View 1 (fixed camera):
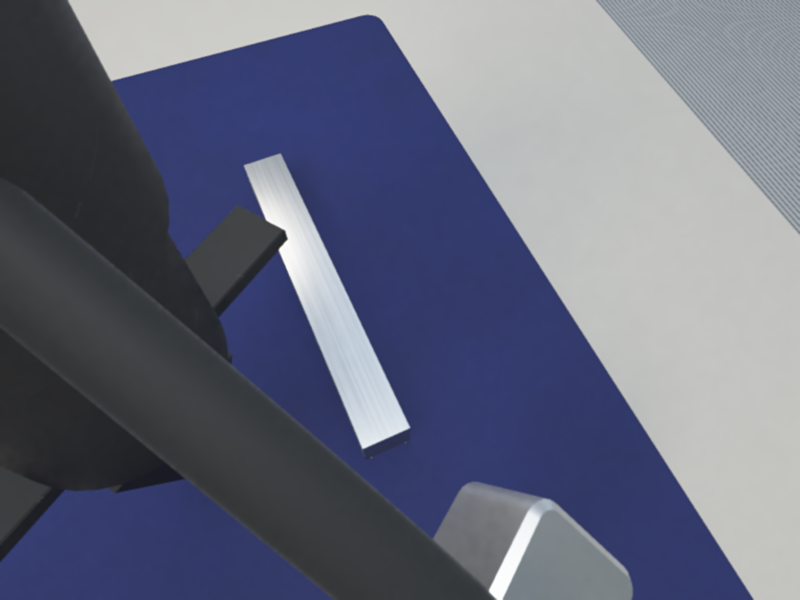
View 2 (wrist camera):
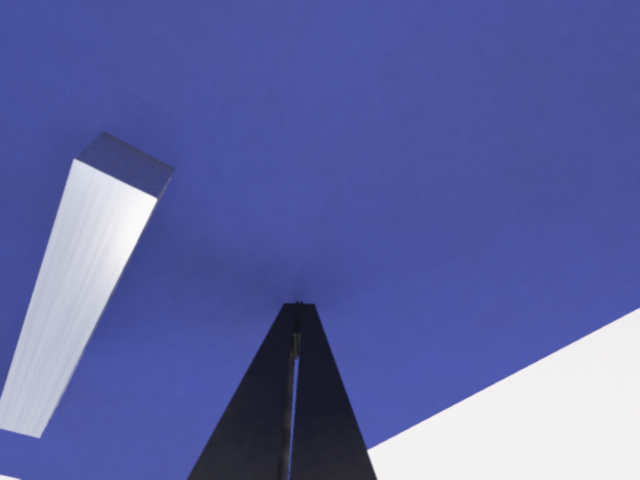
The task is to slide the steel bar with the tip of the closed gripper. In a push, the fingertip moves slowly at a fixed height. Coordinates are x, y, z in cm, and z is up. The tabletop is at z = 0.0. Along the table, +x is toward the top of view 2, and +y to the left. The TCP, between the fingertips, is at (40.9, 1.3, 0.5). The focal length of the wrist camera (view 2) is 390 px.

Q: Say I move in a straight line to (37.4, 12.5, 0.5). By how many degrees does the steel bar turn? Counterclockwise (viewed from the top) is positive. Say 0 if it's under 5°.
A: -15

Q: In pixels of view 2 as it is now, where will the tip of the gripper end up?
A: (30, 366)

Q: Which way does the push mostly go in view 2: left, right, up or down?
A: left

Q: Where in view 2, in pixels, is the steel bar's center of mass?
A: (62, 327)
